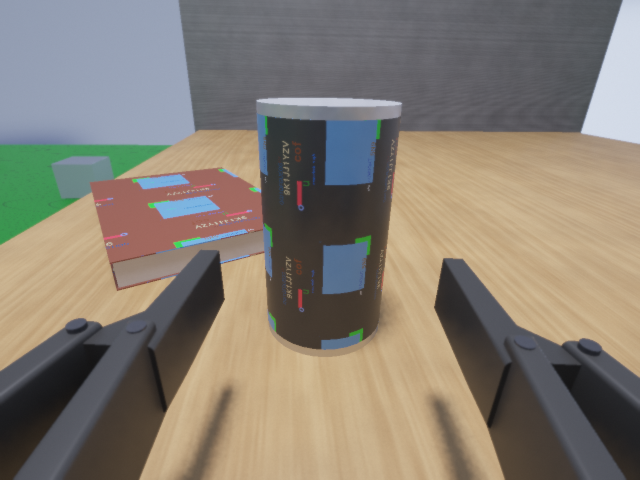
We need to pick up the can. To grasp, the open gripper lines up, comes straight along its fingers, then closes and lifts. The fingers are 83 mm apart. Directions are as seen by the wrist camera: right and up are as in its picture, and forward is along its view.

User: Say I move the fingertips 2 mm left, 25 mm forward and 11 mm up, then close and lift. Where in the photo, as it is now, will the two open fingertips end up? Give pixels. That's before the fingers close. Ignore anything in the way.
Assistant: (233, 246) and (416, 252)

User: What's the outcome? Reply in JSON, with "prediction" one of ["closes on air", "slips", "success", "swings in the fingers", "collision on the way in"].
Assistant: {"prediction": "slips"}

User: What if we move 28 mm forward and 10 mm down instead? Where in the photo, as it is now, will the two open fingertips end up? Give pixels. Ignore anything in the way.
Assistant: (239, 290) and (417, 297)

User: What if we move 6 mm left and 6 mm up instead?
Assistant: (207, 261) and (423, 269)
